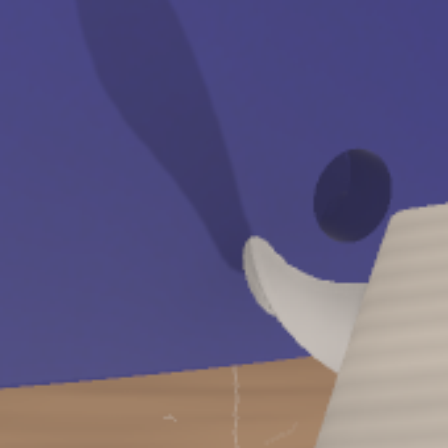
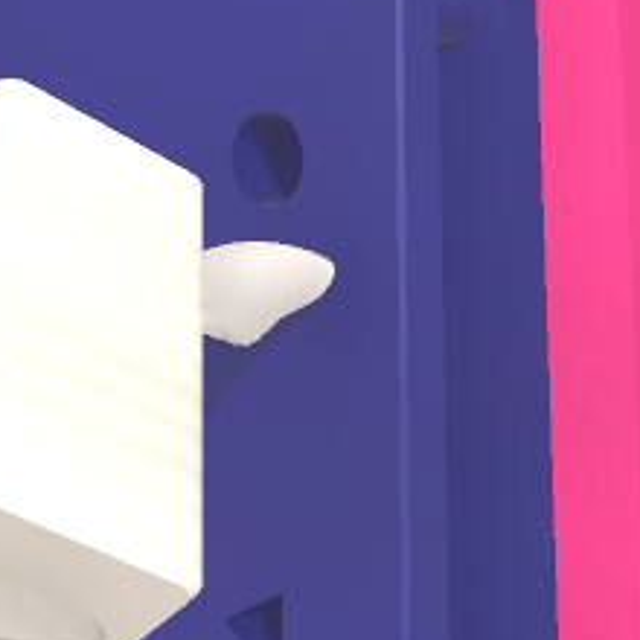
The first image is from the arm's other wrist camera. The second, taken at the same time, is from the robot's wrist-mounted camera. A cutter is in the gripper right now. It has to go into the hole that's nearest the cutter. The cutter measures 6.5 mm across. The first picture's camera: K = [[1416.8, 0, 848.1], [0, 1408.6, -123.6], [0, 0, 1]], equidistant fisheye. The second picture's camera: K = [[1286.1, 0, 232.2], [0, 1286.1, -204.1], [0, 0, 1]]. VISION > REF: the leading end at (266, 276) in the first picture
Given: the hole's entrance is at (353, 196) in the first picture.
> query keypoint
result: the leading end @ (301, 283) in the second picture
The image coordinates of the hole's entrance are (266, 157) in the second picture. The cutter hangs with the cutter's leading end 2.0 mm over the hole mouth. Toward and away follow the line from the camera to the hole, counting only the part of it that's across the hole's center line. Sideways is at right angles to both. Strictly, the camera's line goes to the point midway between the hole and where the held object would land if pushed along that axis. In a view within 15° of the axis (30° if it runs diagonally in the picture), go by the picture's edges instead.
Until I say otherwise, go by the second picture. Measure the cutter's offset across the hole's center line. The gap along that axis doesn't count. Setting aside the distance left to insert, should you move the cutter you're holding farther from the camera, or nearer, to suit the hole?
Farther
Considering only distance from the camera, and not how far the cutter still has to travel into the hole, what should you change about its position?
Move it farther from the camera
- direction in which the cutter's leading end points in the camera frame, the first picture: [-0.82, -0.09, 0.56]
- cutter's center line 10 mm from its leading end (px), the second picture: (207, 299)
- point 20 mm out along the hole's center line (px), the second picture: (70, 167)
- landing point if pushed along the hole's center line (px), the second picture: (318, 280)
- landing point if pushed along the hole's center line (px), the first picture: (250, 268)
